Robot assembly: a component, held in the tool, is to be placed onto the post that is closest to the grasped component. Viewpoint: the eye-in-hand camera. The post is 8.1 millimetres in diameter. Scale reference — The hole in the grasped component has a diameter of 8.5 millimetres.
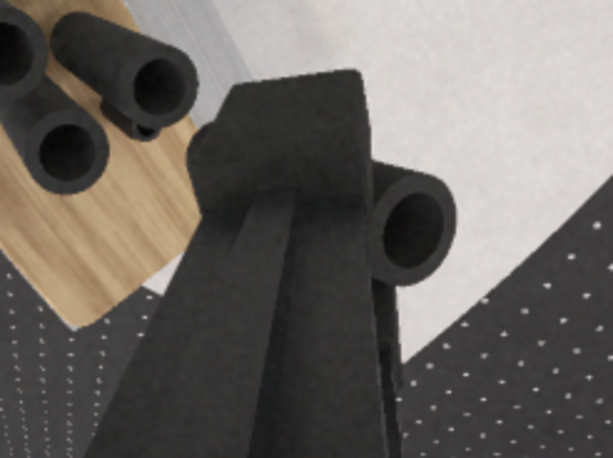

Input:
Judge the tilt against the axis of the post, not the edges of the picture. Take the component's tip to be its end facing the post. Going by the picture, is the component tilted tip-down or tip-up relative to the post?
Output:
tip-down
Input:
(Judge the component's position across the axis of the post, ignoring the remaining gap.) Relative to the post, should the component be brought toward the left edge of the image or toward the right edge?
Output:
It should be brought toward the left edge.
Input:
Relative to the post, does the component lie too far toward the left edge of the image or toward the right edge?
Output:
It lies too far toward the right edge.
